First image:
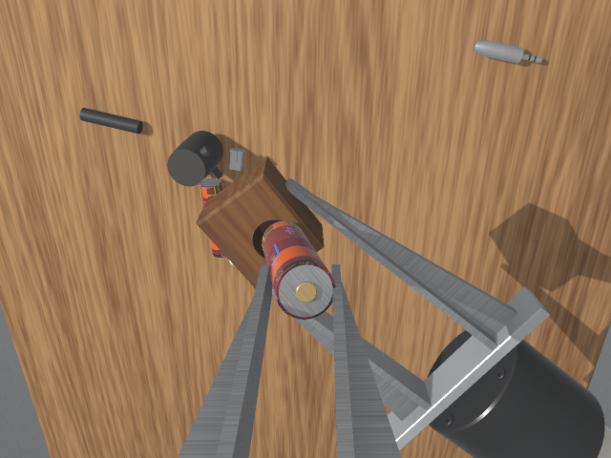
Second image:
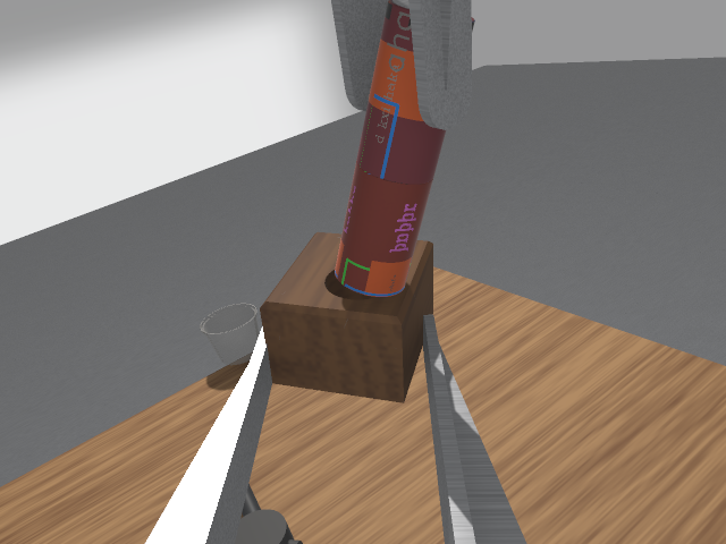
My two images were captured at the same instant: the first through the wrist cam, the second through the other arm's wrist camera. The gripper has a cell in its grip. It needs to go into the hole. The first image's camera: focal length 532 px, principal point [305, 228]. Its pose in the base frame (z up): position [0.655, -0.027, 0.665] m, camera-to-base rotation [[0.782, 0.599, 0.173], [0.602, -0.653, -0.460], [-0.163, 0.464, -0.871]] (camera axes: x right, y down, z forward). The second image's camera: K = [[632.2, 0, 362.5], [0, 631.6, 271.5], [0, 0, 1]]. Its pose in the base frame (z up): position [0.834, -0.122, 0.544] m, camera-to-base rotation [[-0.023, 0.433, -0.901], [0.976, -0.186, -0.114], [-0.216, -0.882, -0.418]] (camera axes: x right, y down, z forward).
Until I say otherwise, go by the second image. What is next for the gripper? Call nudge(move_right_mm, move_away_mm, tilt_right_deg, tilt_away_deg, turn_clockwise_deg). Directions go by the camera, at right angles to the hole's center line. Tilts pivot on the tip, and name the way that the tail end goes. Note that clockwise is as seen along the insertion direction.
nudge(-2.4, 3.0, -14, 0, 0)

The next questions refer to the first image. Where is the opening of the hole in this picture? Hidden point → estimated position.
[274, 240]

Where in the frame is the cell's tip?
[283, 242]

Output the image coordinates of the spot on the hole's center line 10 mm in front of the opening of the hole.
[273, 250]

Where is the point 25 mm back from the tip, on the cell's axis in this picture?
[290, 257]

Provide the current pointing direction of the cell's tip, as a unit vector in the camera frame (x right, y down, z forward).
[-0.14, -0.20, 0.97]

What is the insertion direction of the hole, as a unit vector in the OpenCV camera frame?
[0.00, -0.40, 0.92]

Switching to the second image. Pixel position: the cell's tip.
[369, 278]

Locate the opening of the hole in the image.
[360, 280]

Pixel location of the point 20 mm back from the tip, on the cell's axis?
[386, 207]

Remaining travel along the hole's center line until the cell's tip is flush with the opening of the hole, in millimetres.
2 mm

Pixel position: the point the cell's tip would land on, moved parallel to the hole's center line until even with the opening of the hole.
[370, 285]

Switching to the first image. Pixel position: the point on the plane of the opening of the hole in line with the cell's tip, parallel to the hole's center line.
[283, 240]

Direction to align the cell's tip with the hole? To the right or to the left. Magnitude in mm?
4 mm left
